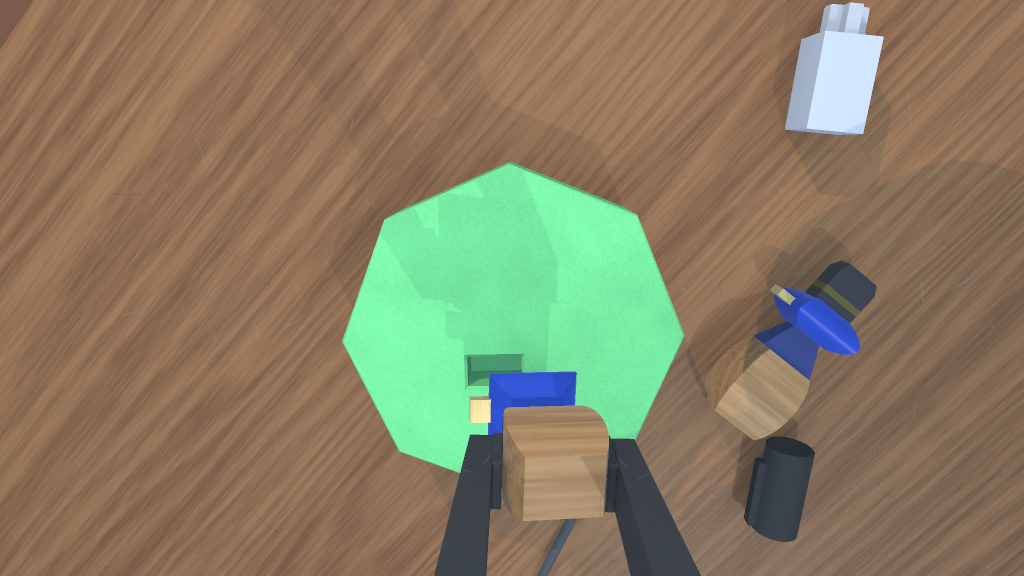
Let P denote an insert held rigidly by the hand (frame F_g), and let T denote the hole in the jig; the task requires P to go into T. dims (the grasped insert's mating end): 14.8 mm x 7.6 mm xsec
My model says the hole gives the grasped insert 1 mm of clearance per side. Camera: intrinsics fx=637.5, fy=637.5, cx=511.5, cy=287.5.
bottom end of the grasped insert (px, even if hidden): (521, 381)
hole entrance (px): (494, 371)
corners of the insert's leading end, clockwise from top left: (502, 372), (540, 372), (539, 390), (502, 391)
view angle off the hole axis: 20 deg
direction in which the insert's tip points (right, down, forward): [-0.13, -0.21, 0.97]
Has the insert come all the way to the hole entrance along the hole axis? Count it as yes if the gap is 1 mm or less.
yes
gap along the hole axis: 1.0 mm
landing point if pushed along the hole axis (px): (521, 380)
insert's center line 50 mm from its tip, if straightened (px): (523, 460)
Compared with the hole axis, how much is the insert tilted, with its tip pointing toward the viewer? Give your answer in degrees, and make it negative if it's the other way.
-1
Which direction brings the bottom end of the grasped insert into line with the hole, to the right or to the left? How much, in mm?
left, 8.4 mm
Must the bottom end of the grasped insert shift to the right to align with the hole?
no
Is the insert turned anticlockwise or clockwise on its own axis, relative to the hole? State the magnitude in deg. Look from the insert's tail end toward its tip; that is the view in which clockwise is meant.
clockwise, 3 deg
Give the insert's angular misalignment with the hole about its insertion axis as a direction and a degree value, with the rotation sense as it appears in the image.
clockwise 3 deg
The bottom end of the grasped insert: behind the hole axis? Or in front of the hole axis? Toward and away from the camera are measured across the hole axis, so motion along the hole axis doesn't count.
behind
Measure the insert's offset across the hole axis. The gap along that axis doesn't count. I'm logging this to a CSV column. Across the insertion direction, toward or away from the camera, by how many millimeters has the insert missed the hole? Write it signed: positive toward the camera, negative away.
-2.6
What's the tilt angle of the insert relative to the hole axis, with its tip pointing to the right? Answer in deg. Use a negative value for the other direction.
-8
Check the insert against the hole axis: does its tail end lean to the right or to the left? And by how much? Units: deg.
right, 8 deg
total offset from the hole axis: 8.8 mm
